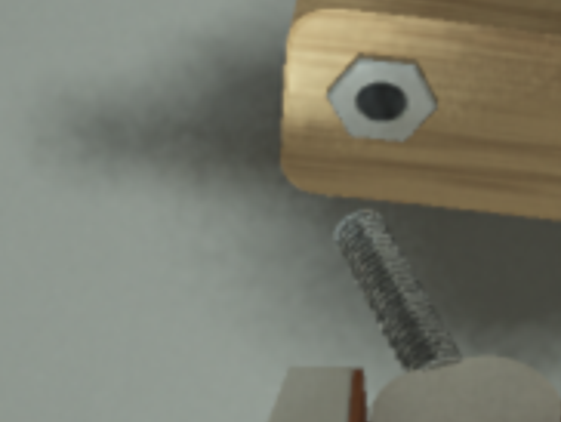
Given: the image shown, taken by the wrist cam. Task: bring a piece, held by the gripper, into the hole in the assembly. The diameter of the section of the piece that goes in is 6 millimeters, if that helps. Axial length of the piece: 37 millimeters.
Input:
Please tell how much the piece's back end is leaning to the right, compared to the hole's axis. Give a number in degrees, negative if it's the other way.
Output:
+24.0
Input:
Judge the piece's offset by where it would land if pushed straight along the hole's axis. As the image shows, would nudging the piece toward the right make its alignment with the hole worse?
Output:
No
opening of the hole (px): (381, 103)
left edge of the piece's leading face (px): (333, 234)
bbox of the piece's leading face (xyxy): [334, 209, 382, 248]
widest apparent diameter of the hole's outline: 50 px
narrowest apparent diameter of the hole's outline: 39 px
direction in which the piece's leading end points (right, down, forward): [-0.40, -0.74, 0.54]
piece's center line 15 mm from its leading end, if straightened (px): (349, 328)
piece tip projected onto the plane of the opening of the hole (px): (372, 88)
